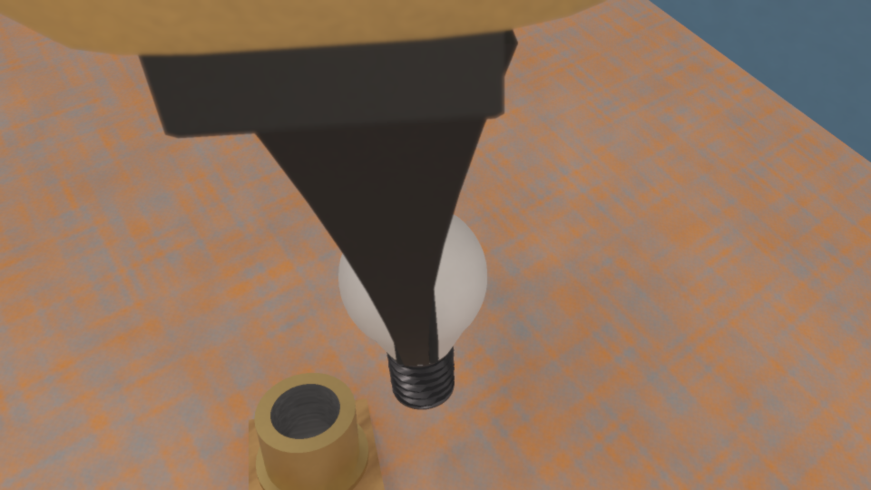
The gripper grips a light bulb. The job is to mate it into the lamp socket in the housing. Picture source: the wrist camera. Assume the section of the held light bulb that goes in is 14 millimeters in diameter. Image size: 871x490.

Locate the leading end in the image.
[423, 385]
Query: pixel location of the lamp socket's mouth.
[305, 410]
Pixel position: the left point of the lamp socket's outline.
[270, 414]
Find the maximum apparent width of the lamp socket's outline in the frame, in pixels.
71 px
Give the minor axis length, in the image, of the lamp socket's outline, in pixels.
53 px
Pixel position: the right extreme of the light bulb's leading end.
[453, 381]
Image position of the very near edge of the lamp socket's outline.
[304, 438]
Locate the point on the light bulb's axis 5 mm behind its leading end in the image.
[422, 370]
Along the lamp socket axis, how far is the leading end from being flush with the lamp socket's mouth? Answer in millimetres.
2.0 mm
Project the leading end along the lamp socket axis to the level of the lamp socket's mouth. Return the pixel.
[423, 391]
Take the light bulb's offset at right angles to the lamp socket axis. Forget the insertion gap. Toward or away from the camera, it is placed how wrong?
Too far away from the camera
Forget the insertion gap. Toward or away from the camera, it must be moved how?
Toward the camera
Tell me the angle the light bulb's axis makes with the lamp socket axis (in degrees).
3.7 deg
